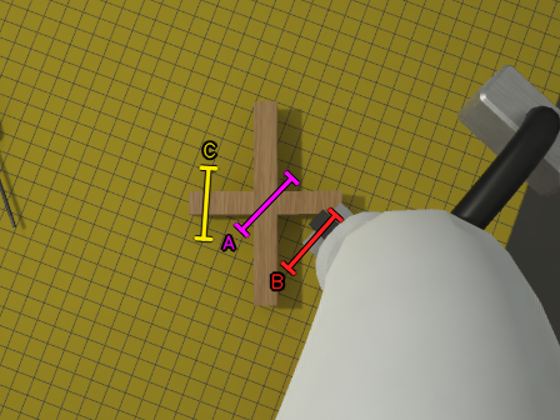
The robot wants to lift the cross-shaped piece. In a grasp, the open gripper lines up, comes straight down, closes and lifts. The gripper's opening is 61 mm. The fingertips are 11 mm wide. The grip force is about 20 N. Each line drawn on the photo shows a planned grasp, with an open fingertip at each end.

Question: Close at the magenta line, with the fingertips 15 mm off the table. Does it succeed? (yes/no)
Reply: yes
